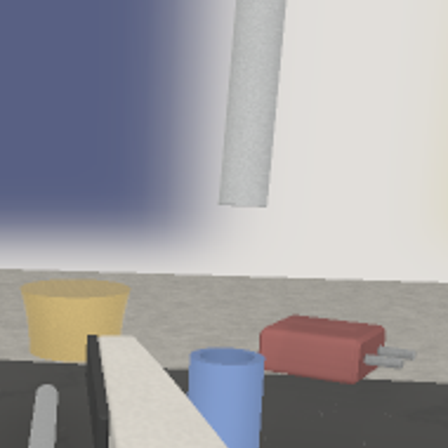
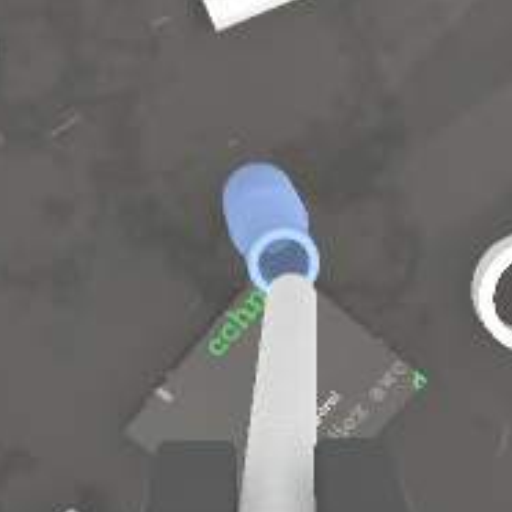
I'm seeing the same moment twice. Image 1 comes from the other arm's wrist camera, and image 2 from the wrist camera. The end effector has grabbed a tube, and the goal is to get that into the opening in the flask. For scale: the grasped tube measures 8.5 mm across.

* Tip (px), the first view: (242,205)
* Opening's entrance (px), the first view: (227,356)
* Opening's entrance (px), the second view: (284,263)
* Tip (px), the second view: (291,297)
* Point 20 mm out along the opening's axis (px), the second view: (294,290)
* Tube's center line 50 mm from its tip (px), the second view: (284,402)
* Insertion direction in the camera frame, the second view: [-0.10, -0.37, 0.92]
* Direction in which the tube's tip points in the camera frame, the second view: [0.02, -0.39, 0.92]
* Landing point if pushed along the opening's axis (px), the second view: (277,260)
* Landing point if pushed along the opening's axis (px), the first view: (233,355)

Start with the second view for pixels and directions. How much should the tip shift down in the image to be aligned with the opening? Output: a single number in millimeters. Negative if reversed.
1

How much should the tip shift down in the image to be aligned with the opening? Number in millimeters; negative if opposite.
1

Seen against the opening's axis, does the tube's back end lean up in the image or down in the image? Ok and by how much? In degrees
Down, 1°

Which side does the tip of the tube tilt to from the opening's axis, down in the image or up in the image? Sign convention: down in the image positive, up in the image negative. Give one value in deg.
-1

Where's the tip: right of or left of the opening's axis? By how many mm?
Left, 1 mm

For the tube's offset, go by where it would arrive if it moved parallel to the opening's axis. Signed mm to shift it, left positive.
-1 mm

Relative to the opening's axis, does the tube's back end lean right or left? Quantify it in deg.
Left, 7°

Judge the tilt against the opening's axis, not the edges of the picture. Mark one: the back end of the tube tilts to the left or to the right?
left

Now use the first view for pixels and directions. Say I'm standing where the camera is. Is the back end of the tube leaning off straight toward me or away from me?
Away

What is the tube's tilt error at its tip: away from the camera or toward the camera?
The tip is off by 7° toward the camera.
